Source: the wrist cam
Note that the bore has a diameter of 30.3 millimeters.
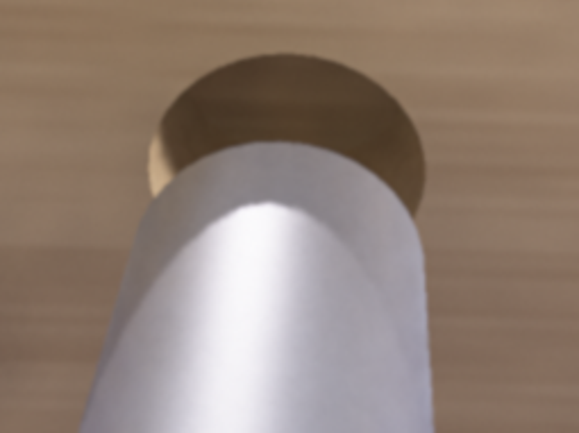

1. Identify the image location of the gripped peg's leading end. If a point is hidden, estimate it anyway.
(278, 257)
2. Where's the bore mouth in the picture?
(287, 173)
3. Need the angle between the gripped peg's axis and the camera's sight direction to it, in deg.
38.0
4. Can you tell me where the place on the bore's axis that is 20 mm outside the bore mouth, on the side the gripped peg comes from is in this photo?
(272, 311)
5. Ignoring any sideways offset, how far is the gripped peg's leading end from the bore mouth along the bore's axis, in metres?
0.0125 m
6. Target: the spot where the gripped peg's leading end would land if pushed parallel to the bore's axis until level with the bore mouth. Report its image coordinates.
(287, 176)
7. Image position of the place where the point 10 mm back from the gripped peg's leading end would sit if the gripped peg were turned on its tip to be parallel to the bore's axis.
(270, 335)
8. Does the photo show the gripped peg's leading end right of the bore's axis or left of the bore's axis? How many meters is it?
0.0000 m
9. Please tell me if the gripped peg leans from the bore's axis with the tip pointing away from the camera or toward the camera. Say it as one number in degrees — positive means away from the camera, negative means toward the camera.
3.6
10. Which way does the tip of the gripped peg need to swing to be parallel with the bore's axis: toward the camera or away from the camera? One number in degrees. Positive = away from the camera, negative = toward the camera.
-3.6
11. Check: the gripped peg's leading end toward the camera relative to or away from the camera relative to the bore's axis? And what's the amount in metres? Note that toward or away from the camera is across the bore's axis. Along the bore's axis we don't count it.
0.0004 m away
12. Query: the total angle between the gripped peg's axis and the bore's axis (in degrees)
3.6
